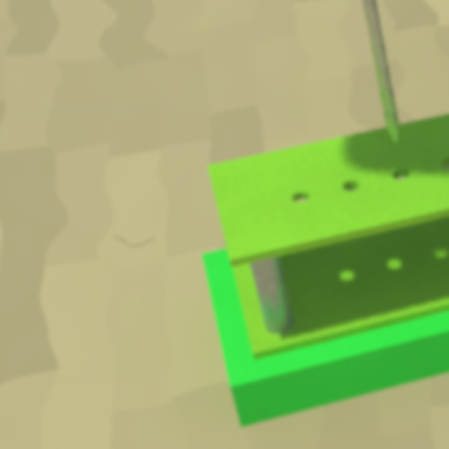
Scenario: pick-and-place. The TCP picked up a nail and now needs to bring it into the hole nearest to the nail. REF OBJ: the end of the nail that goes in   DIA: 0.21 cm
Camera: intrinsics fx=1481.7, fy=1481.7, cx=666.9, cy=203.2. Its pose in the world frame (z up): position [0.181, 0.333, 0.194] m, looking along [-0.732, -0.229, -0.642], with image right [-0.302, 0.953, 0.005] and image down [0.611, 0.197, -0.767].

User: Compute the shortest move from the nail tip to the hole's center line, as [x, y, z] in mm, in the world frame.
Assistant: [0.0, 0.0, 0.0]
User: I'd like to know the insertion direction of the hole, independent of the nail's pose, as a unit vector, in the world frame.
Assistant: [0.00, 0.00, -1.00]
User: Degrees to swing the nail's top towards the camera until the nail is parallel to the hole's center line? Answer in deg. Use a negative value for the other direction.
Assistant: 1
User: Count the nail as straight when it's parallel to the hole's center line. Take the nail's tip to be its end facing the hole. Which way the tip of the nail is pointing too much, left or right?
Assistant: It points too much to the right.
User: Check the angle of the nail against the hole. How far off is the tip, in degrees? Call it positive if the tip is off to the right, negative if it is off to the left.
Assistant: +2°
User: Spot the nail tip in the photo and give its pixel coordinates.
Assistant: [396, 144]
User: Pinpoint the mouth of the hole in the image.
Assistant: [400, 173]
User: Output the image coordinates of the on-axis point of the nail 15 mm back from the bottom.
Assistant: [382, 71]
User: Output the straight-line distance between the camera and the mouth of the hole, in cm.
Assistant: 26.0 cm
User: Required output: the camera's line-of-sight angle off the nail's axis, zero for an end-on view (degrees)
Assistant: 54
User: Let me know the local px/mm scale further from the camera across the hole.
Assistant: 3.6
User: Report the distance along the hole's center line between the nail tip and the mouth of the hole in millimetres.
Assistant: 6.4 mm
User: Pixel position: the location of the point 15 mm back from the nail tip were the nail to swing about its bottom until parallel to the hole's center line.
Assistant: [386, 71]
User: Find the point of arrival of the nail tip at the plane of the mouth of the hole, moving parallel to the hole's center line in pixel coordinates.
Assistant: [400, 173]
